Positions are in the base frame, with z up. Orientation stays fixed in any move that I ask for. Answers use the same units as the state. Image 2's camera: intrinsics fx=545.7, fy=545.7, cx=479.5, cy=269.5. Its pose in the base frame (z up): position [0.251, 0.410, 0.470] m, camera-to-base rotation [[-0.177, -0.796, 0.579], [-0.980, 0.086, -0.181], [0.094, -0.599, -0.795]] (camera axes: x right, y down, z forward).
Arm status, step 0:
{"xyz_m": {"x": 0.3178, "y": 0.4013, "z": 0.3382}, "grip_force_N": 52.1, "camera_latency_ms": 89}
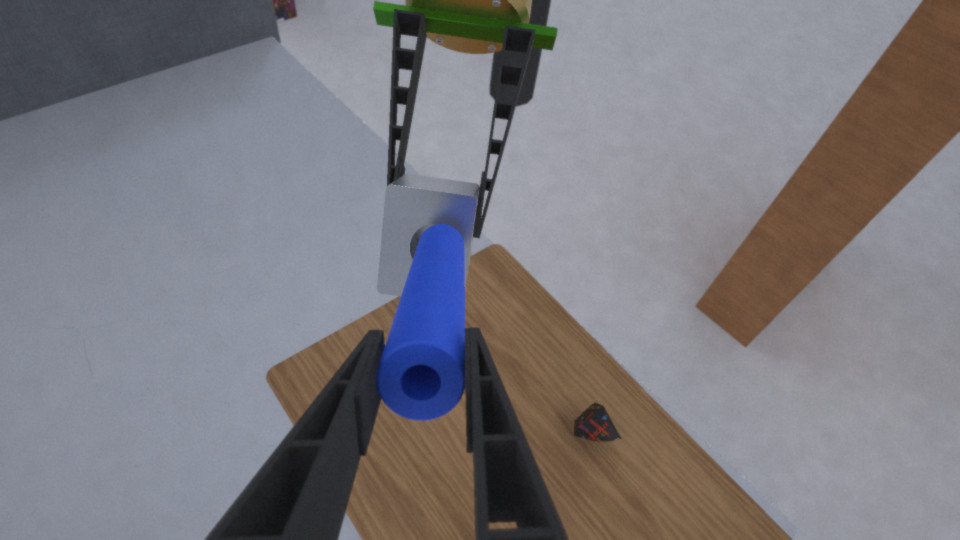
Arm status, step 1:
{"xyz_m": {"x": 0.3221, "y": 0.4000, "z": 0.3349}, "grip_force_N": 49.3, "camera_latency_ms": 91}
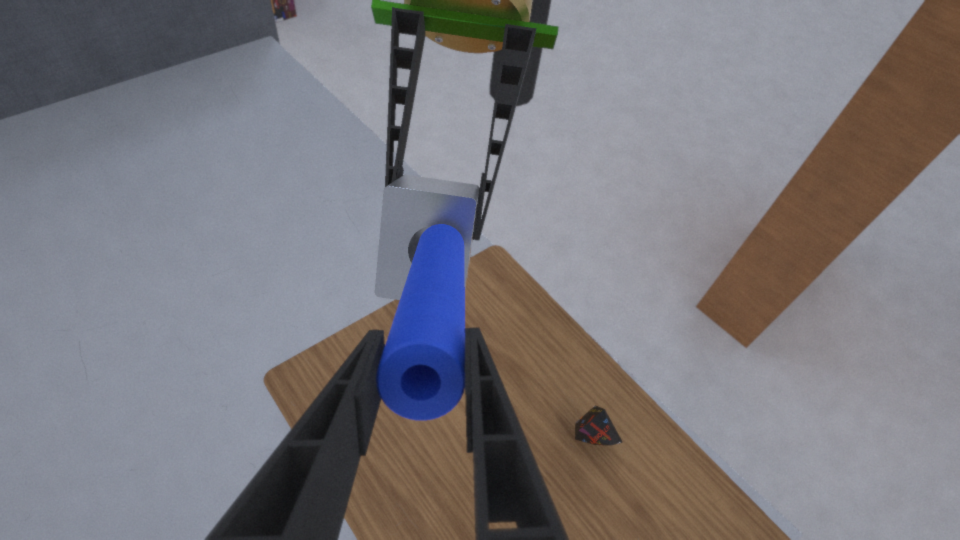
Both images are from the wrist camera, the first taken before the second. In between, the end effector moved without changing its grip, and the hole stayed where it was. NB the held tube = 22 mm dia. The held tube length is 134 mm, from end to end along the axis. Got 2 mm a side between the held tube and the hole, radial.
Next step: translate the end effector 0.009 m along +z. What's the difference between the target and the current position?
{"x": 0.0000, "y": 0.0000, "z": 0.0090}
